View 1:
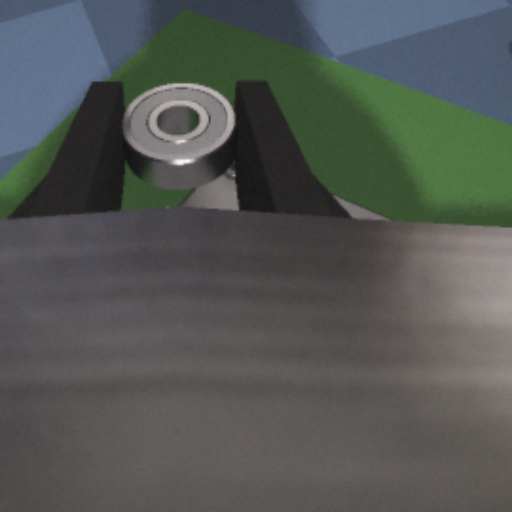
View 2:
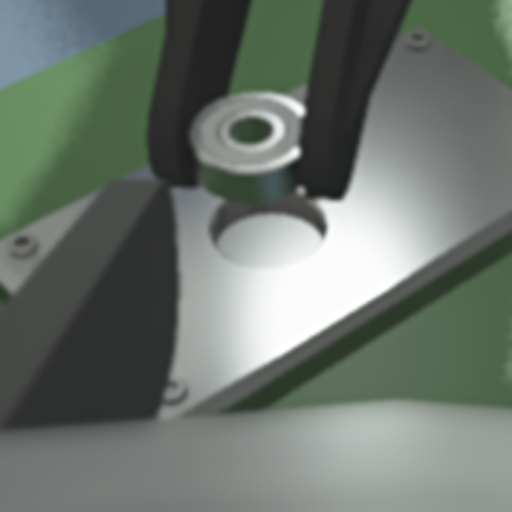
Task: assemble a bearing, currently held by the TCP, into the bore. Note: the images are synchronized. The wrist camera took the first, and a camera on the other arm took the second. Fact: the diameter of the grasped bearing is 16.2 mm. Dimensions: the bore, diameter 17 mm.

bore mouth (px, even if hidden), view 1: (219, 339)
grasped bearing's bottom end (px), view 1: (180, 147)
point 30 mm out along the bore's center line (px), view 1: (202, 214)
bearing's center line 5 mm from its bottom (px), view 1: (178, 122)
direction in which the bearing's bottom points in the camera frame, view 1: [0.07, 0.72, 0.69]
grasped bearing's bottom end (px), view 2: (254, 162)
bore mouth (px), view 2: (269, 226)
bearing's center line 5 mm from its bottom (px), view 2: (251, 132)
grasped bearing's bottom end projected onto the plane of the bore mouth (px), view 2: (260, 303)
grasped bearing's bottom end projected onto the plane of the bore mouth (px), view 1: (198, 259)
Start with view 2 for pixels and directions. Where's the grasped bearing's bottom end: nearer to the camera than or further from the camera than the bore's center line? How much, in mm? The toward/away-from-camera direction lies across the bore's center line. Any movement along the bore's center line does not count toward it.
nearer, 15.9 mm
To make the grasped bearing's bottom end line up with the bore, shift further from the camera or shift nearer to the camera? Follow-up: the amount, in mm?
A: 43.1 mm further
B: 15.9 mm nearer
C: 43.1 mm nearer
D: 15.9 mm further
D
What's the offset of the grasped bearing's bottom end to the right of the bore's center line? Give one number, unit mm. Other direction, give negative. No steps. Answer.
-1.7
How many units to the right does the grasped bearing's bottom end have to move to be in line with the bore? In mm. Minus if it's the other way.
1.7
